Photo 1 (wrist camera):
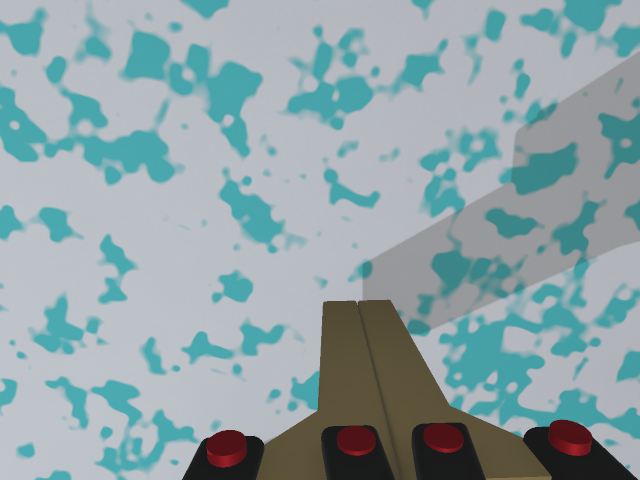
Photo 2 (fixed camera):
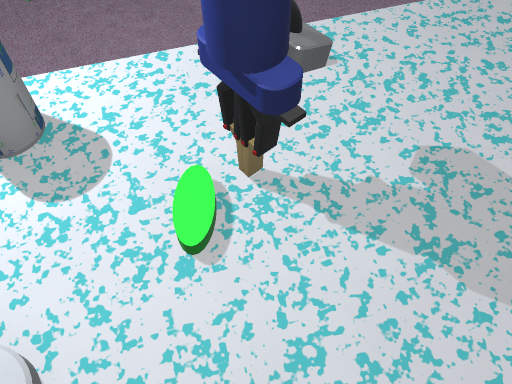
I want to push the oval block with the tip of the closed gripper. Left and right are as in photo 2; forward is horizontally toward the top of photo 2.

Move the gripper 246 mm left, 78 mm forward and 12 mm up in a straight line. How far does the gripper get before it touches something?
About 210 mm
